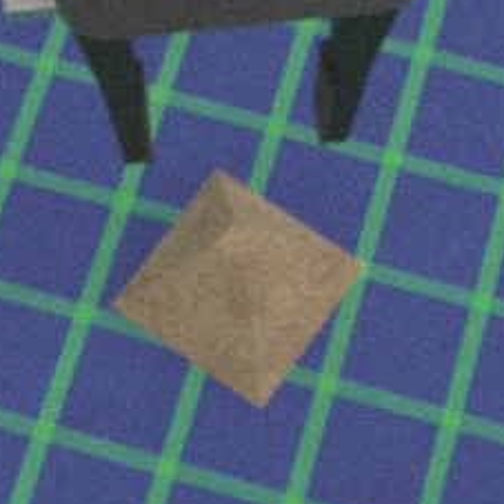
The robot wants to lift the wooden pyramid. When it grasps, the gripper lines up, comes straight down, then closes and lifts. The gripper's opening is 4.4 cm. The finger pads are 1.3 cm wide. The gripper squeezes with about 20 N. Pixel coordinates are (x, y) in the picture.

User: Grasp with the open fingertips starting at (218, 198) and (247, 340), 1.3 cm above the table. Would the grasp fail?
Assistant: Yes.
